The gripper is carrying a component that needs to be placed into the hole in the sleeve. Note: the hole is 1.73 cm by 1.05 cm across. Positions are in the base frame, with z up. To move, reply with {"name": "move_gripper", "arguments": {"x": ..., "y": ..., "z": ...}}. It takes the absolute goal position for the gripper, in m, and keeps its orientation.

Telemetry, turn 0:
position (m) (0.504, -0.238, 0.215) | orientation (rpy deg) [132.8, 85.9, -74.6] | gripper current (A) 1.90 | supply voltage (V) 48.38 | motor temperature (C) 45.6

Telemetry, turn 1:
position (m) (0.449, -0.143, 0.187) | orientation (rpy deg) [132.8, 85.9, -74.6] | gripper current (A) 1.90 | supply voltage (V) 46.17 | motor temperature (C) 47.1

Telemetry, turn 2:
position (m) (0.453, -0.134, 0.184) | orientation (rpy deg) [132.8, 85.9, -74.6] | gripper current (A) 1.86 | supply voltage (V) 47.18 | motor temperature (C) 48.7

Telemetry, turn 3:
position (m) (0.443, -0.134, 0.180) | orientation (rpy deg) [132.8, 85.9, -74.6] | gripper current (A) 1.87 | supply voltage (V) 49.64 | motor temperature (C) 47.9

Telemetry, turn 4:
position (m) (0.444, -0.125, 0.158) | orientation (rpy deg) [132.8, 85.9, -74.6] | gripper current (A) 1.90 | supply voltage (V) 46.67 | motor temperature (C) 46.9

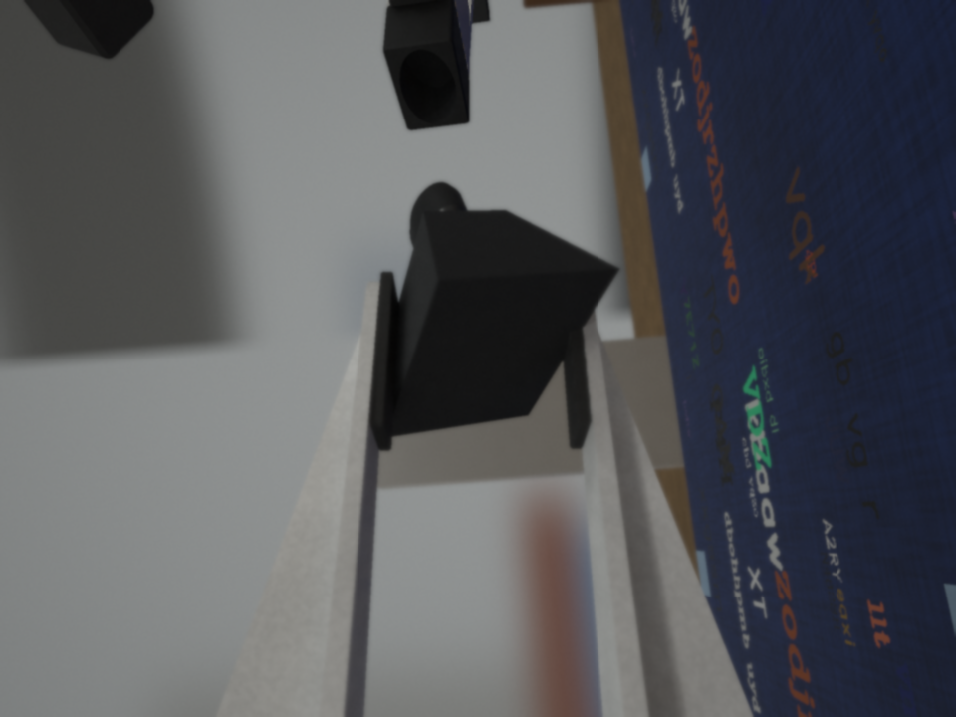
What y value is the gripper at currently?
-0.125
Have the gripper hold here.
{"name": "move_gripper", "arguments": {"x": 0.444, "y": -0.125, "z": 0.158}}
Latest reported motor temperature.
46.9 C
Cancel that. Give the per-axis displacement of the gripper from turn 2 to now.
(-0.009, 0.009, -0.026)
